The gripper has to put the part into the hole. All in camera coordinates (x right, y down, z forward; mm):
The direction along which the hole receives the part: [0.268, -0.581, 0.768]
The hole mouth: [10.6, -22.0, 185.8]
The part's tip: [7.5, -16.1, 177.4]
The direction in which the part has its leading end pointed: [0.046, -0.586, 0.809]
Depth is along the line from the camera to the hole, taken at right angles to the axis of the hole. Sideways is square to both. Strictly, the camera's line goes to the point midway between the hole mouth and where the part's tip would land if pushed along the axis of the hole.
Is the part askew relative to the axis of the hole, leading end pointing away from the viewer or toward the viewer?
Away
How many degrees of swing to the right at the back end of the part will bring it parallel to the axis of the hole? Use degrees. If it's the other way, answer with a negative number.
-12
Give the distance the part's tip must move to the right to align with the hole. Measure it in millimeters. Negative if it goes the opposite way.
0.3
